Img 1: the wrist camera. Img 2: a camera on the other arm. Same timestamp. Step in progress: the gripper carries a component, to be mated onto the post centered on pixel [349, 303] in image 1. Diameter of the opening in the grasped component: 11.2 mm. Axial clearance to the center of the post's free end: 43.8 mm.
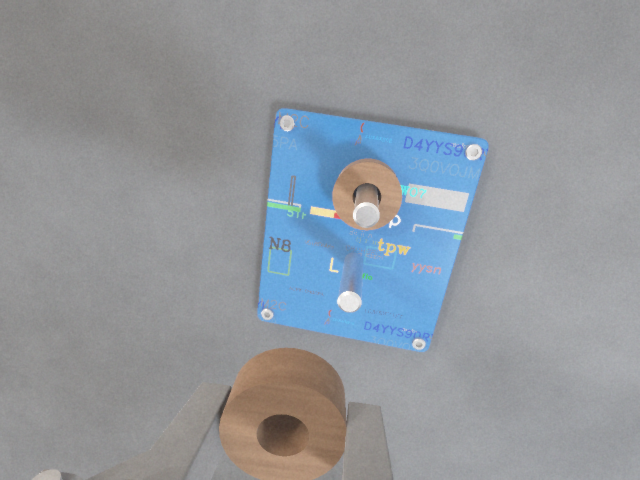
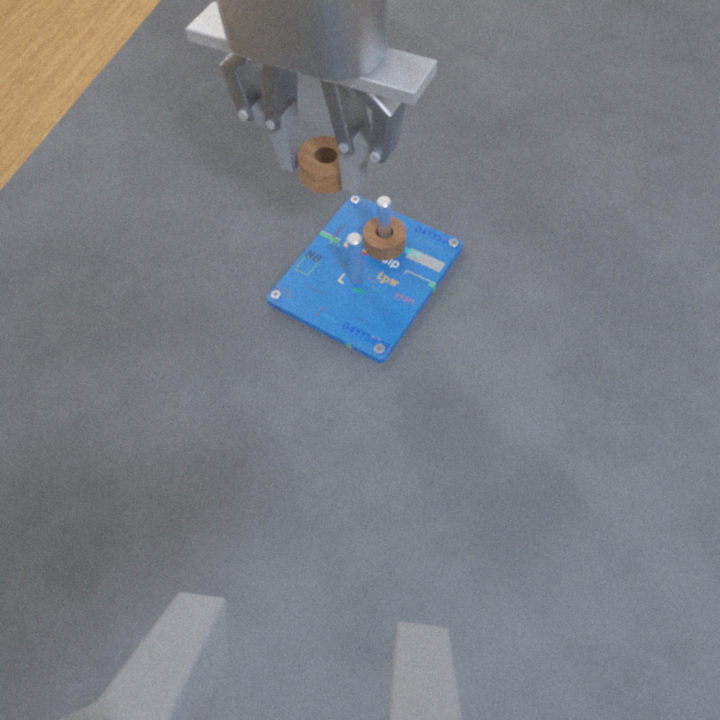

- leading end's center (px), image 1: (289, 395)
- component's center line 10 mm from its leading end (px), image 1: (284, 427)
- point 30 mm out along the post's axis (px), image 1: (343, 358)
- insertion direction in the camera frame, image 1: [0.13, -0.33, 0.93]
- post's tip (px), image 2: (354, 237)
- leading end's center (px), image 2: (325, 174)
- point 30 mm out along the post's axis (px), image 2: (350, 198)
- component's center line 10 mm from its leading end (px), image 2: (325, 158)
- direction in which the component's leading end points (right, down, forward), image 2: [-0.06, 0.48, 0.88]
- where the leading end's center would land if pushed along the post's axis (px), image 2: (333, 233)
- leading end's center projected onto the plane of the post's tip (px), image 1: (314, 304)

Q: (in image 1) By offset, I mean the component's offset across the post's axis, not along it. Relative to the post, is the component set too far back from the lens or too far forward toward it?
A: Too far back from the lens, 3 mm.

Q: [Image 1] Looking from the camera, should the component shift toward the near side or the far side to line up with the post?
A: Near side

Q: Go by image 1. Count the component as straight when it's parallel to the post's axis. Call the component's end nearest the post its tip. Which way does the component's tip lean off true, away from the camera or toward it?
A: Away
